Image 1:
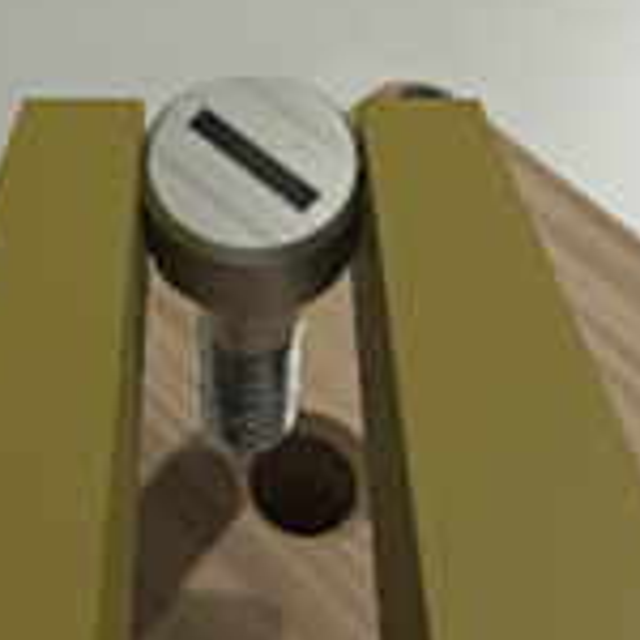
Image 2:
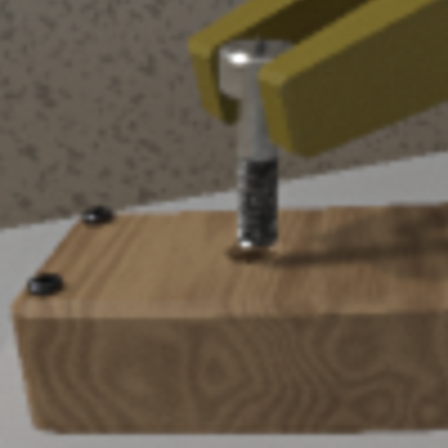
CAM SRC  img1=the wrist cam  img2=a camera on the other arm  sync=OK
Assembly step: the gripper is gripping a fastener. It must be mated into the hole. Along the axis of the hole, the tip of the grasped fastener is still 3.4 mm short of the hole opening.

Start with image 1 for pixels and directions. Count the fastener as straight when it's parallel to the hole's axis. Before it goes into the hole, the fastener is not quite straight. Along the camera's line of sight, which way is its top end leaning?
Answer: Toward the camera

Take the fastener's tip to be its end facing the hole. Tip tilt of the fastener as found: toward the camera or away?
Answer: As found, the tip is tilted 4° away from the camera.

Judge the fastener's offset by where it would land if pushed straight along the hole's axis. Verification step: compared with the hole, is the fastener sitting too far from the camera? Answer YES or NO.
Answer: YES

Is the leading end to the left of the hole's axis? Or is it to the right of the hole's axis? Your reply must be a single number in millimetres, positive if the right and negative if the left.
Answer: -4.6
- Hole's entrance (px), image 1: [305, 476]
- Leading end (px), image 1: [247, 412]
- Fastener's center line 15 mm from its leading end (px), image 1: [249, 295]
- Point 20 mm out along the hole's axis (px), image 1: [356, 312]
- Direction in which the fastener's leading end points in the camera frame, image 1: [0.00, 0.62, 0.78]
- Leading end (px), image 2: [257, 241]
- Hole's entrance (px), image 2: [256, 251]
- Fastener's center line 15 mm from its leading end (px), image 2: [258, 142]
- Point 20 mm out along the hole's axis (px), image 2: [244, 121]
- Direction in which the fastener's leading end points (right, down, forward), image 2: [-0.07, 0.97, 0.24]
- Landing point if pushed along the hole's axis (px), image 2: [259, 263]
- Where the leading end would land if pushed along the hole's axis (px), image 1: [241, 437]

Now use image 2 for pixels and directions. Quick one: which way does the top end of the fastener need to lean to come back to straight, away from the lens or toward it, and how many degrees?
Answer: Away from the lens, 3°

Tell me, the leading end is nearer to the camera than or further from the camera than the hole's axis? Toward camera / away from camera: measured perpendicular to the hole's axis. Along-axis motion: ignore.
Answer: Nearer
